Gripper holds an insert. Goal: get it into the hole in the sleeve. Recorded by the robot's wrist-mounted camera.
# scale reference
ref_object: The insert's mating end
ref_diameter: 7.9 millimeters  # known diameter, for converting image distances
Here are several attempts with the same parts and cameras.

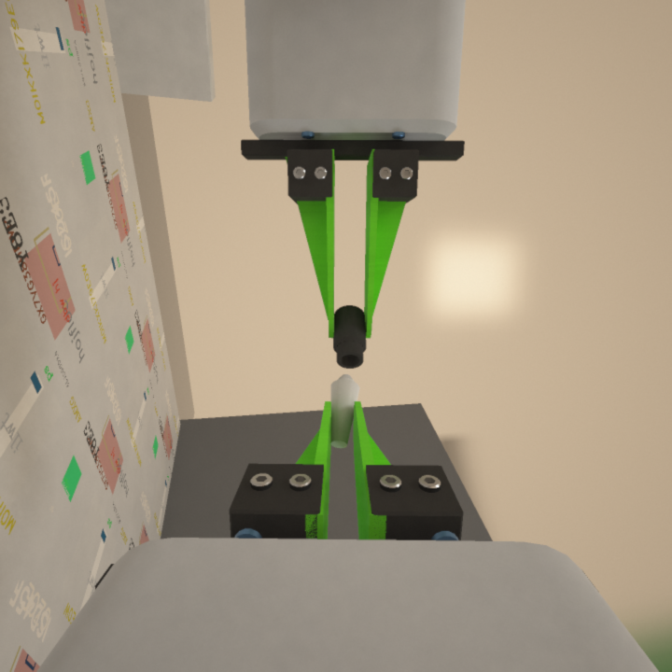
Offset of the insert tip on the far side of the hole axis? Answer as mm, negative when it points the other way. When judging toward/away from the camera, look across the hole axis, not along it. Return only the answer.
0.6
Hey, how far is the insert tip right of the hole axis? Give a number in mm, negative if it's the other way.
-1.6
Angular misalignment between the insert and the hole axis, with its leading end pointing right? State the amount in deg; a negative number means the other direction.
5
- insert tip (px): x=346, y=377
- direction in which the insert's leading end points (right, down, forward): [0.10, -0.75, 0.65]

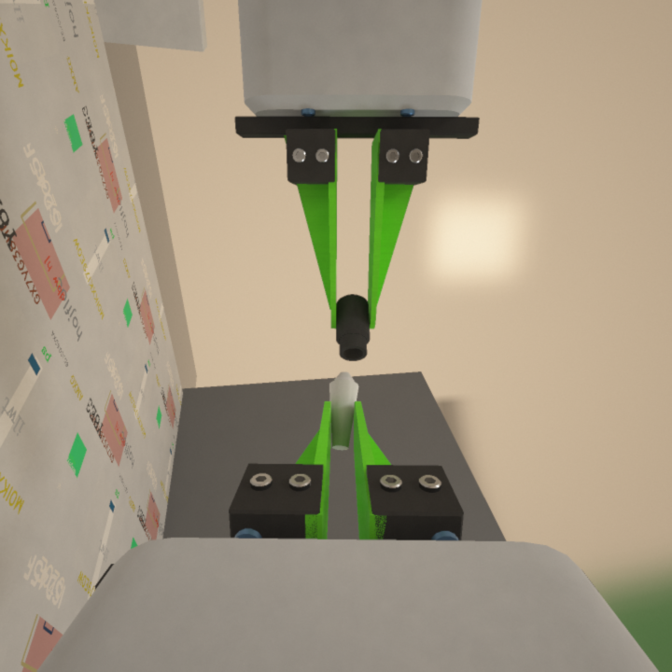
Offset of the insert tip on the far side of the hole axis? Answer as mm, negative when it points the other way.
2.4
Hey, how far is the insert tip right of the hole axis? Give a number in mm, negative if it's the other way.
-3.5
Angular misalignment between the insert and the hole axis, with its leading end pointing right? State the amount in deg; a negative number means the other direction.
3
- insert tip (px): x=344, y=373
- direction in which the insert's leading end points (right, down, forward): [0.06, -0.86, 0.51]

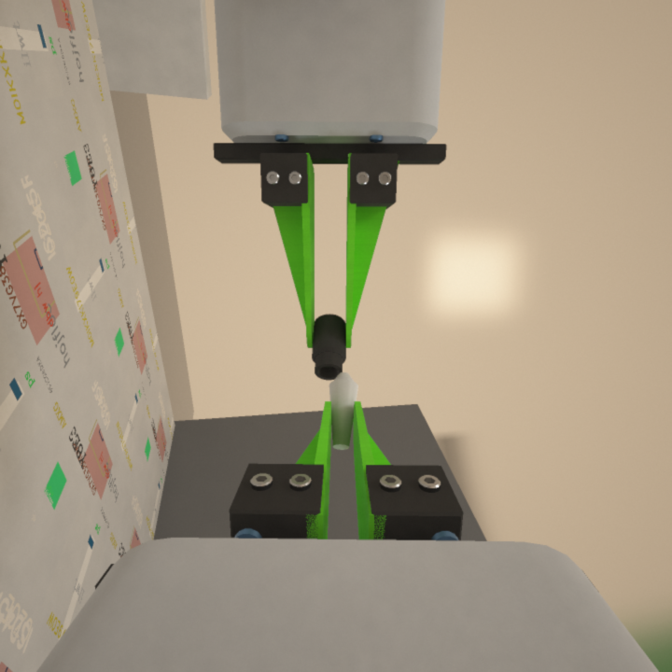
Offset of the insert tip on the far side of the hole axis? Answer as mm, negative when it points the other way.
-0.1
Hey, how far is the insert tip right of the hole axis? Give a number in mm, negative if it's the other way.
6.4
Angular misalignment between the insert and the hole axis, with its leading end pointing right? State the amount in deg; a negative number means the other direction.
2
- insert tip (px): x=344, y=374
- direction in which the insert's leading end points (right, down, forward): [0.05, -0.83, 0.56]

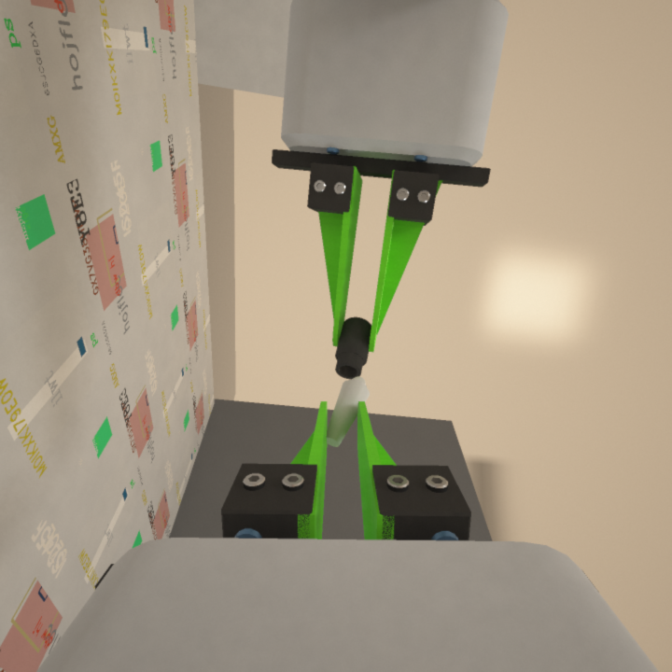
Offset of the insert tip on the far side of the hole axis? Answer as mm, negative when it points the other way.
-6.0
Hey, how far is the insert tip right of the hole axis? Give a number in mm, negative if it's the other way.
5.7
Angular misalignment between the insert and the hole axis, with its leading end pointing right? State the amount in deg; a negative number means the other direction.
12
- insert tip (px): x=360, y=379
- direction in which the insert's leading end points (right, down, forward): [0.39, -0.69, 0.61]

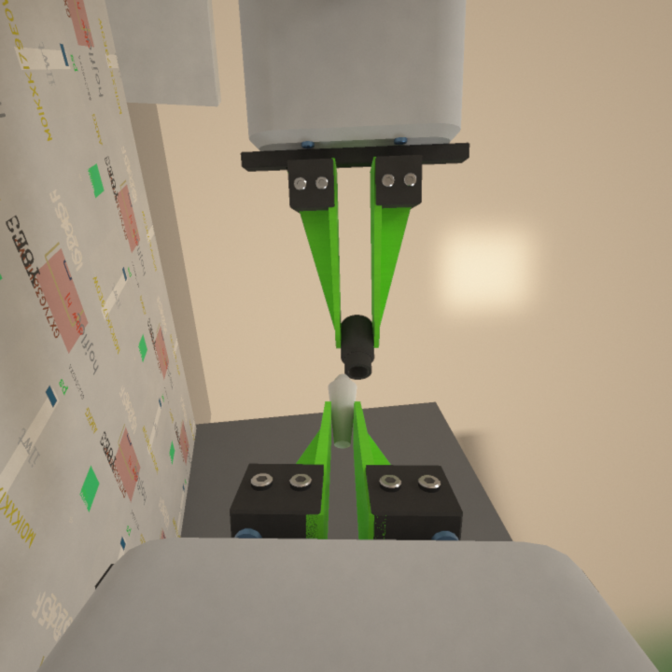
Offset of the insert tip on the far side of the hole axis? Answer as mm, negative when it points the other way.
-0.3
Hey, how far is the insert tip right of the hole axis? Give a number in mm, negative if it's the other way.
-6.5
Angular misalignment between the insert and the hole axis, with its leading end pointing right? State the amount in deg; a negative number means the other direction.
0
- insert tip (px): x=342, y=376
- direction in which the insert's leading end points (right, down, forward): [0.01, -0.76, 0.66]

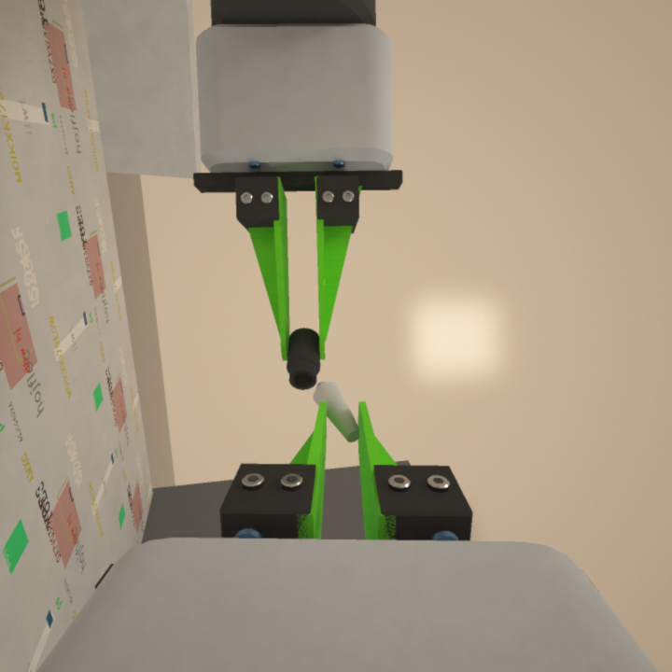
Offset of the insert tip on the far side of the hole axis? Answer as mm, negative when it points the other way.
1.8
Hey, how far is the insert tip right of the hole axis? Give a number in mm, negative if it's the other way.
7.6
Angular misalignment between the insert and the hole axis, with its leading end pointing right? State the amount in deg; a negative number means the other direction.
-23
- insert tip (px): x=321, y=385
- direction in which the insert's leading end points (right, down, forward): [-0.43, -0.52, 0.74]

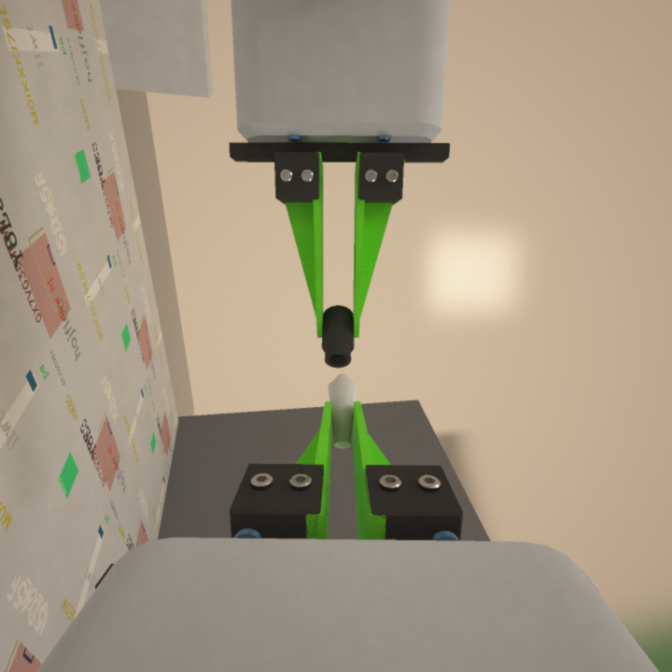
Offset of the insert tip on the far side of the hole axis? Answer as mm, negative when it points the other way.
-1.7
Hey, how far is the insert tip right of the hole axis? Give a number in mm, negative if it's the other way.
1.9
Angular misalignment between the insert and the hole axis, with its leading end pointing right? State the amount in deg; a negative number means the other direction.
0
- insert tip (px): x=342, y=376
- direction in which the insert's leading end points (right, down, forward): [0.01, -0.76, 0.65]

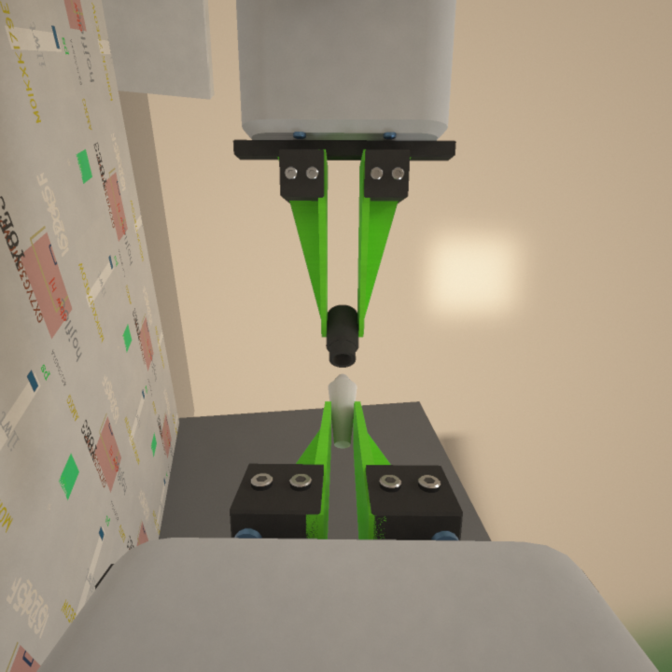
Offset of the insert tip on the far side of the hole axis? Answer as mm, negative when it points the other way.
0.0
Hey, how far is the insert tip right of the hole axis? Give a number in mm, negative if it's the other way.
0.0
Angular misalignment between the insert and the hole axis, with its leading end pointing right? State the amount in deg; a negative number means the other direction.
0
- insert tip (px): x=342, y=376
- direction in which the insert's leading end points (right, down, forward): [0.01, -0.76, 0.66]
